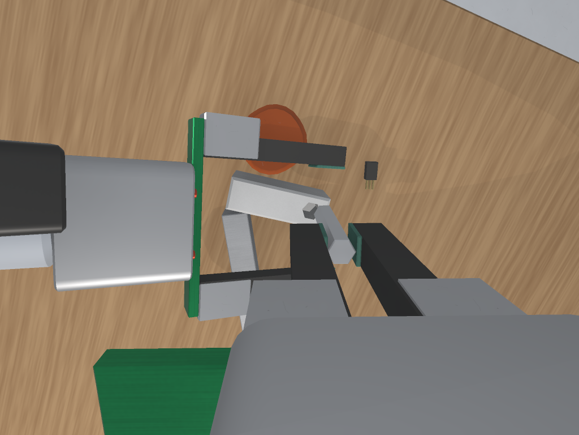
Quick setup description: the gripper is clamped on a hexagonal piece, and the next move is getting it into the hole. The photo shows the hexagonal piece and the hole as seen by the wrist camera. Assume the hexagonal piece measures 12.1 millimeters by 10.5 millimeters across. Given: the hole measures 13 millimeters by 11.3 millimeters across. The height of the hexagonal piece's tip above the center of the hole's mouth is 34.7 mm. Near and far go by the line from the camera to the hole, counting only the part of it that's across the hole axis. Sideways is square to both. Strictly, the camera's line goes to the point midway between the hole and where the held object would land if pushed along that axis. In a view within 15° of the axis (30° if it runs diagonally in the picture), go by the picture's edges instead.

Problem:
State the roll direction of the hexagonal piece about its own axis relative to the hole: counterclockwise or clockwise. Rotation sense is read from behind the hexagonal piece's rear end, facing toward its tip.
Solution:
Counterclockwise

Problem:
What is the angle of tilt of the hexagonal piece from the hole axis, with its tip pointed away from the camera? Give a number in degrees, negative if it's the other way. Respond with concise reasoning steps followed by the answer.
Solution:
Tip at (324, 213)
50 mm back along its center line: (335, 239)
If it were straight, that would be at (341, 240)
The difference has a component of 3.5 px toward the camera
At about 2.05 px/mm, that's 3.5 / 2.05 = 1.7 mm
Its rear end leans asin(1.7 / 50) = 2° that way, so its tip points away from the camera
Answer: 2

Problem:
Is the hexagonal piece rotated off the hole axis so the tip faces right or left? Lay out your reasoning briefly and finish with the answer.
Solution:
Tip at (324, 213)
50 mm back along its center line: (335, 239)
If it were straight, that would be at (341, 240)
The difference has a component of 4.5 px left
At about 2.2 px/mm, that's 4.5 / 2.2 = 2.0 mm
Its rear end leans asin(2.0 / 50) = 2° that way, so its tip points right
Answer: Right

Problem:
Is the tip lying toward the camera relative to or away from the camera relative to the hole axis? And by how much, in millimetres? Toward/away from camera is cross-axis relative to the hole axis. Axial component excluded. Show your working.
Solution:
Tip at (324, 213), hole at (311, 211)
Gap along the axis ≈ 34.7 mm
Pushed straight in, it lands at (315, 201)
Its miss has a component of 5.8 px toward the camera
Scale that way ≈ 1.39 px/mm
Offset = 5.8 / 1.39 = 4.2 mm
Answer: 4.2 mm toward

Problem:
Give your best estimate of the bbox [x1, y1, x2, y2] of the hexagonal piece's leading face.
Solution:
[315, 206, 332, 221]

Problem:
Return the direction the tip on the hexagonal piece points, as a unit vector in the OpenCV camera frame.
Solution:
[-0.01, -0.25, 0.97]

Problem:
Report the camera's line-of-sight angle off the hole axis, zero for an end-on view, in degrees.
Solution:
16

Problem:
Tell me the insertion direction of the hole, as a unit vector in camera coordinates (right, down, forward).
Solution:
[-0.07, -0.25, 0.96]
